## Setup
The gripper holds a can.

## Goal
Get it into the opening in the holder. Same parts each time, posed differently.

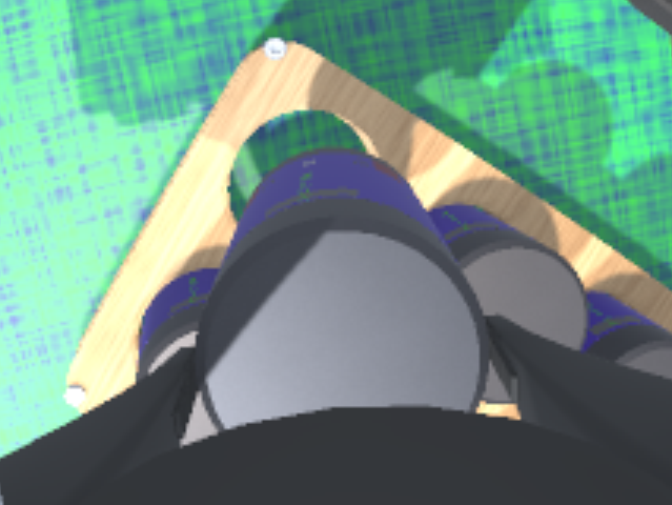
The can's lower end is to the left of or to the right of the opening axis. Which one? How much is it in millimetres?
0.9 mm left
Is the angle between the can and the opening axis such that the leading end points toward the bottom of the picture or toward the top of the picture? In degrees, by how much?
1 degree up
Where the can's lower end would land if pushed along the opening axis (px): (305, 204)
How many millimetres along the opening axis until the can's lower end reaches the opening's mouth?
Unclear when looking along the axis: about 48 to 79 mm. A look from the side would help.

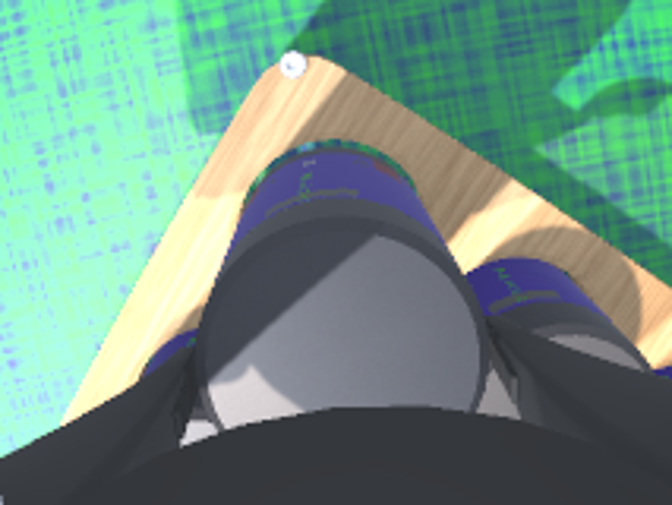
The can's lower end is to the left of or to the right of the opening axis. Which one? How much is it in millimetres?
0.0 mm
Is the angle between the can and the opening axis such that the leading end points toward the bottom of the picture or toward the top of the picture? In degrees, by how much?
0 degrees
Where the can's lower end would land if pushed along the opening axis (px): (333, 236)
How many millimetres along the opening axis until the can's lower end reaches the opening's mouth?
Unclear when looking along the axis: about 0 to 20 mm. A look from the side would help.
